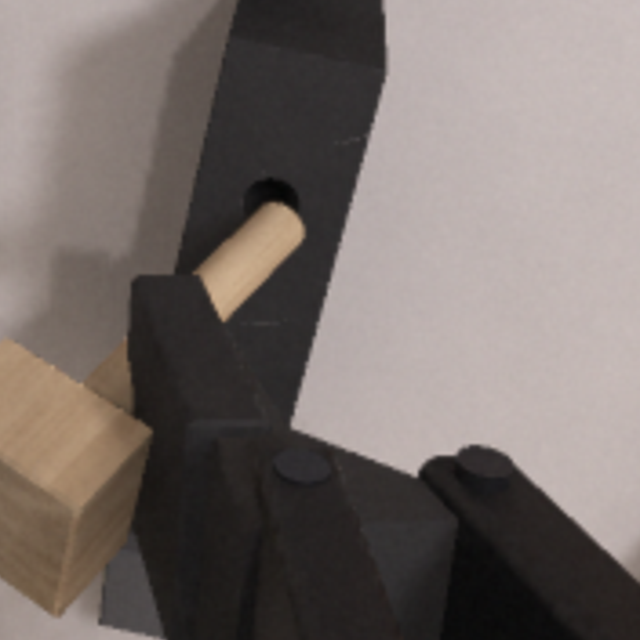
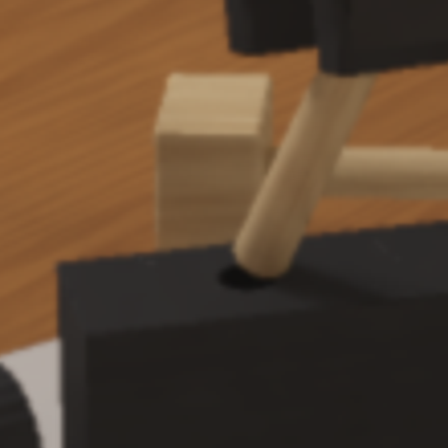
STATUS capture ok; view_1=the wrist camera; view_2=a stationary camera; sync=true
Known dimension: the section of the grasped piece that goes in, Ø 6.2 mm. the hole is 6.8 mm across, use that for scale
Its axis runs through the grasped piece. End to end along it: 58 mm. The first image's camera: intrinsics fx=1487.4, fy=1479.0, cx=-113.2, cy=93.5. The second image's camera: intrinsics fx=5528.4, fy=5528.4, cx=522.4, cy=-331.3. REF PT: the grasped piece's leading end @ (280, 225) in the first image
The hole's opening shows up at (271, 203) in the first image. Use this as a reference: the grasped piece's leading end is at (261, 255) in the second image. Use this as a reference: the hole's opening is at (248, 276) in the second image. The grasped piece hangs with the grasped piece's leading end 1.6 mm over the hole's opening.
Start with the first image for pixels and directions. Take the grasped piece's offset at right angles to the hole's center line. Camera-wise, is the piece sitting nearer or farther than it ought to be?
farther
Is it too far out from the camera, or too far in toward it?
Too far out from the camera, 2.1 mm.
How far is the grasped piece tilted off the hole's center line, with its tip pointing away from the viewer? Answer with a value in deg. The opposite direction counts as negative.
-13.5
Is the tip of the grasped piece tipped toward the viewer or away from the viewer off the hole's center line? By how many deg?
toward, 13.5 degrees
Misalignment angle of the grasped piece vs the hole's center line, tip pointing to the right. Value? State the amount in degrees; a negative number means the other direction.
24.1
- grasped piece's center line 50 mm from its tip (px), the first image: (40, 466)
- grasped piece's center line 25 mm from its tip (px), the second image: (334, 99)
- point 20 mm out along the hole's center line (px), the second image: (245, 110)
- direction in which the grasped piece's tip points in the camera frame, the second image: [-0.34, 0.73, 0.59]
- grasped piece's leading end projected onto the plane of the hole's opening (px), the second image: (261, 268)
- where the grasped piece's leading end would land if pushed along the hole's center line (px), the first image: (280, 220)
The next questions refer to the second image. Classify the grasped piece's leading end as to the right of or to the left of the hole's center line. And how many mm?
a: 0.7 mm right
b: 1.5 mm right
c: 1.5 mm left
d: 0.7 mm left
b
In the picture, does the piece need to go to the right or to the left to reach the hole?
It needs to go to the left.
